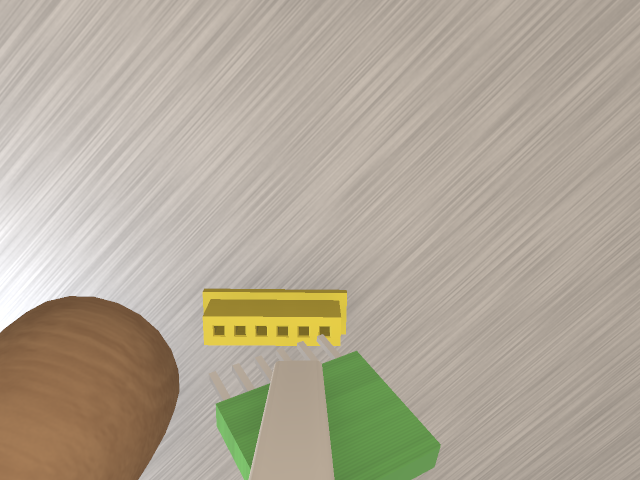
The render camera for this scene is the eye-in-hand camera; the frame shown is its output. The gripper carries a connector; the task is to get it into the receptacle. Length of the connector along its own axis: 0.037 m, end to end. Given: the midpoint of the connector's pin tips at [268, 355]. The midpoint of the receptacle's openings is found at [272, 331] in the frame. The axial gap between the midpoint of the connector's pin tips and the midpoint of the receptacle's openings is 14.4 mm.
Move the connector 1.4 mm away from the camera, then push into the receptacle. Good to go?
Not yet. Tilt the connector's rear end 32.5° left and 11.6° toward the camera, pivoting on its leading end. Then make that move, and push it straight in.
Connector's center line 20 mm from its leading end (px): [316, 422]
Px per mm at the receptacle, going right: 4.2
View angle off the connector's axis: 50.0°
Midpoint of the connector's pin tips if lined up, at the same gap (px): [267, 361]
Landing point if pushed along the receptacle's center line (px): [273, 326]
